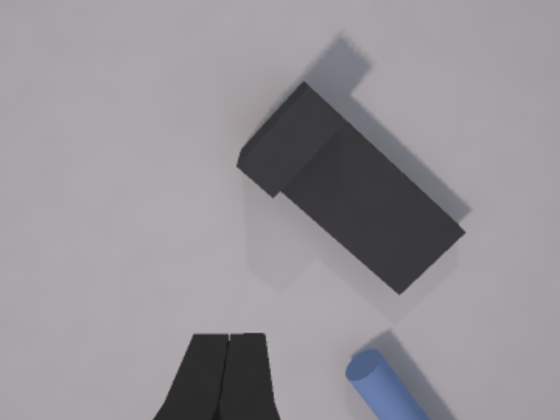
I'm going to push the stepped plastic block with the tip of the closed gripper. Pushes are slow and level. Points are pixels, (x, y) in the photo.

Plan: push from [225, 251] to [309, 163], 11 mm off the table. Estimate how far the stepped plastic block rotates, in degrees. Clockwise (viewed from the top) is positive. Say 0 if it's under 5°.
24
